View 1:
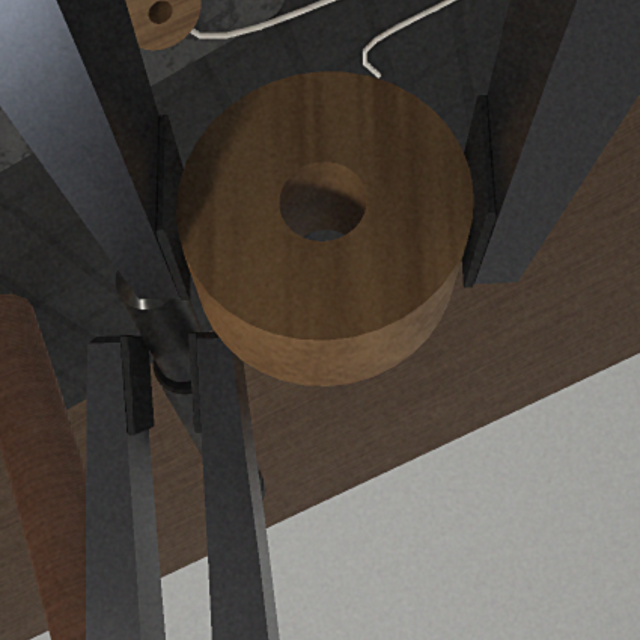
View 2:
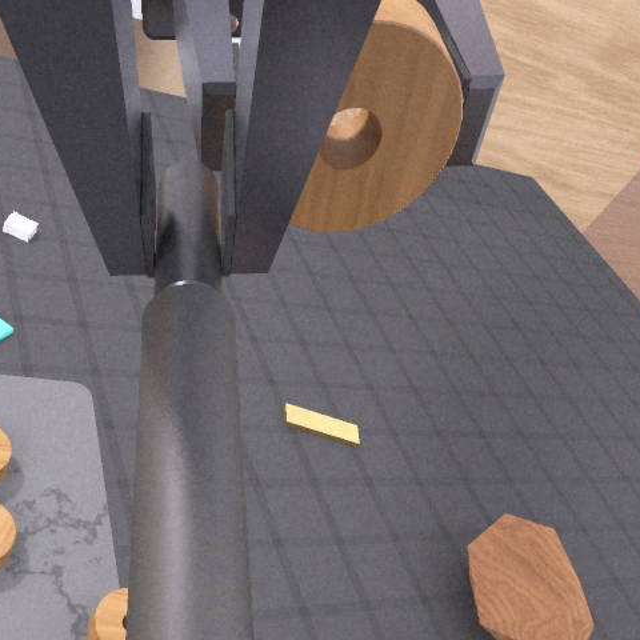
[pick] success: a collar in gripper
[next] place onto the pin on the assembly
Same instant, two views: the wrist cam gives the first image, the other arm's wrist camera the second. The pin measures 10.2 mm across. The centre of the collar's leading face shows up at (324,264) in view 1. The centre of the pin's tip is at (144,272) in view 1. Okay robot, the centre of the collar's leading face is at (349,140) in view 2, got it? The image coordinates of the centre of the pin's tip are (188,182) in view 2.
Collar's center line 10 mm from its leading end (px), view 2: (341,110)
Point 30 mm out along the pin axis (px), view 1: (84,141)
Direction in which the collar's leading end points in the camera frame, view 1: [0.07, 0.19, 0.98]

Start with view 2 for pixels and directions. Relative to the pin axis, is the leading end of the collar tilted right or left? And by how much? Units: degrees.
0 deg
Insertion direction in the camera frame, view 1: [0.07, 0.19, 0.98]
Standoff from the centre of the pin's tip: 6.1 mm
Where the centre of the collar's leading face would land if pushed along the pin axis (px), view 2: (354,159)
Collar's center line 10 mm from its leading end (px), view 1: (323,225)

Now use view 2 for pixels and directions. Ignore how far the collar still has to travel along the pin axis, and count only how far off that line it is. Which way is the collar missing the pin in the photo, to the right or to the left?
It's missing it to the right.

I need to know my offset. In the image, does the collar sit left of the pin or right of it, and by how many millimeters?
Right of it, 27.7 mm
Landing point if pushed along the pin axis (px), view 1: (324,285)
